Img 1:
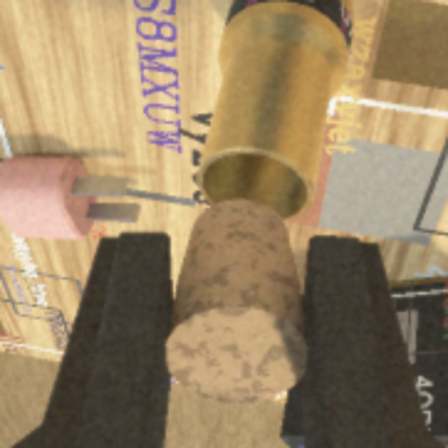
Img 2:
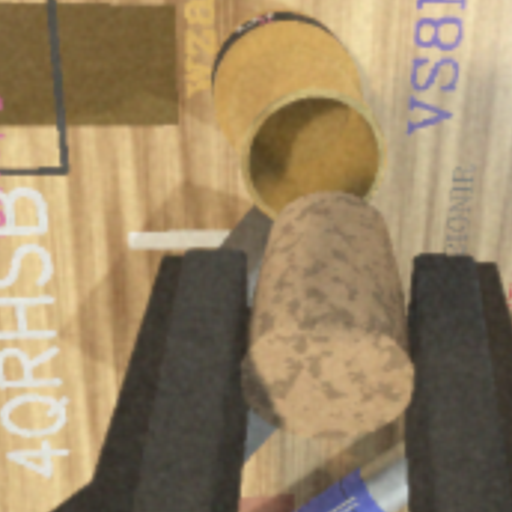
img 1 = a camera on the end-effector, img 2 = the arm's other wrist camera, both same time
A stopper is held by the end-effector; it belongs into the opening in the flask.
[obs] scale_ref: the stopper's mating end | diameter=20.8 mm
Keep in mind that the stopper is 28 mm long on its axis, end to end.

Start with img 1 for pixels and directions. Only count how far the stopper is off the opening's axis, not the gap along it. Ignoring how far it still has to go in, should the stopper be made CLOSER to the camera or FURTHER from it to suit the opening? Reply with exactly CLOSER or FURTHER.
FURTHER

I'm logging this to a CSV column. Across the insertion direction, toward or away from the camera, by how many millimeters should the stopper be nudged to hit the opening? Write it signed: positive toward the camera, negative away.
-6.3

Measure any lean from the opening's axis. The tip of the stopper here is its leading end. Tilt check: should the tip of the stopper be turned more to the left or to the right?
right

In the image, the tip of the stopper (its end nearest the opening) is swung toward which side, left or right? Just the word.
left

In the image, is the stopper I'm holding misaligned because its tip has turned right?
No

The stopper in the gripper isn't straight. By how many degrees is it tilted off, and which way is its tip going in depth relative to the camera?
16.3°, tip away from the camera
